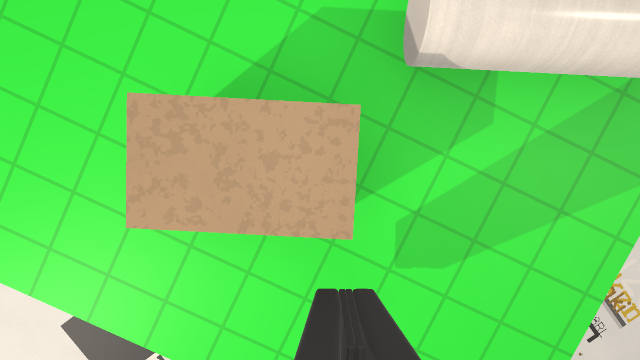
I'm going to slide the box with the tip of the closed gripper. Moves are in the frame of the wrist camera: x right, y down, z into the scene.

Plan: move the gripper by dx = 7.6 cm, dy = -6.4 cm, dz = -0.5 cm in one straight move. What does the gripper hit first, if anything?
Nothing

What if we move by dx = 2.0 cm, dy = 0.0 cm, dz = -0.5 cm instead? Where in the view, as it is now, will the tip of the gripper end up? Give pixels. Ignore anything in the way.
(399, 320)
